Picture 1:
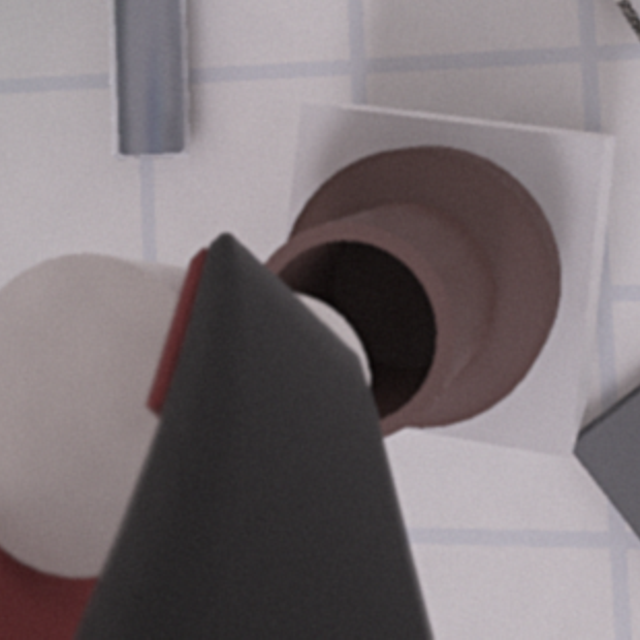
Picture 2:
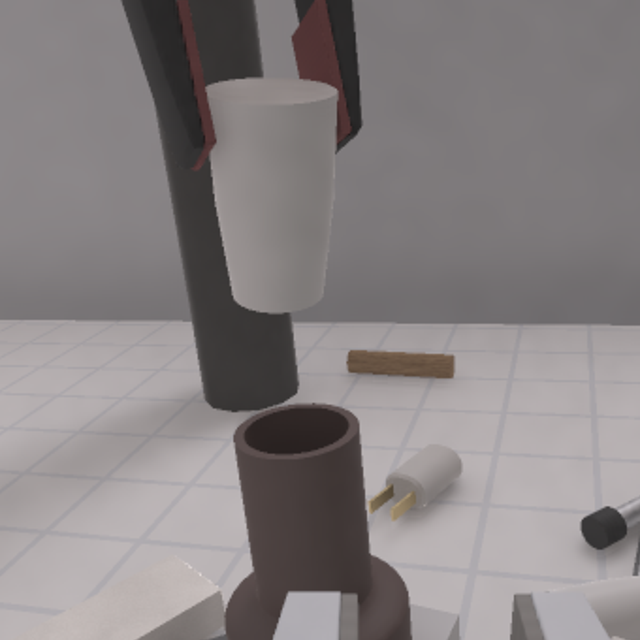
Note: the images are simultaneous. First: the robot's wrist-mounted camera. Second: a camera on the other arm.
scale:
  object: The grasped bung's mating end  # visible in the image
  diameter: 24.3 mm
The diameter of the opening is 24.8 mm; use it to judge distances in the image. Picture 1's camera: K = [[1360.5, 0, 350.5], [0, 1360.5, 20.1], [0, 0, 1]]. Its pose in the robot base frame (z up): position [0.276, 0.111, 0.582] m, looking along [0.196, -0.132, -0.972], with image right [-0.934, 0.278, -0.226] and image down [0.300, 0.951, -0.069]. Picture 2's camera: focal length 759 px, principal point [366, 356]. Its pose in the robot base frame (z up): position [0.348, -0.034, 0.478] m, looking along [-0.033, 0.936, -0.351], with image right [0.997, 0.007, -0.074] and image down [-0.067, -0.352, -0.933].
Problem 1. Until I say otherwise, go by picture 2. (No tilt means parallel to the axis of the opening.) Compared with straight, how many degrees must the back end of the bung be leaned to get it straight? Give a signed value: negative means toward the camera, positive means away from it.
+10°

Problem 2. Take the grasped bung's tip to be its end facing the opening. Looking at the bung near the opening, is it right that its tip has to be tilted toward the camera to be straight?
Yes

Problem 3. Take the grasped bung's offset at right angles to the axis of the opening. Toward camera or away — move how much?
1.1 mm toward the camera.

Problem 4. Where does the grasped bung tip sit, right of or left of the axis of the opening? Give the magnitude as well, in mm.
left, 0.4 mm

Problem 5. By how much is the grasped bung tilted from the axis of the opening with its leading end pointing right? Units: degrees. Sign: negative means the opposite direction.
-4
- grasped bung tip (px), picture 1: [286, 385]
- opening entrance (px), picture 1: [346, 332]
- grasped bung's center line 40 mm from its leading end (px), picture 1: [96, 408]
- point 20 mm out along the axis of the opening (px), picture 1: [309, 357]
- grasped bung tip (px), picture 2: [278, 292]
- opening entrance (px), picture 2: [296, 429]
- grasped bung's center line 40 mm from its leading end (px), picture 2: [271, 106]
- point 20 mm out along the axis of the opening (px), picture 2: [287, 349]
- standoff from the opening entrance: 33.0 mm
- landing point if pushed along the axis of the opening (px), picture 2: [294, 427]
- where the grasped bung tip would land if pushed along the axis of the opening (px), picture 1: [352, 338]
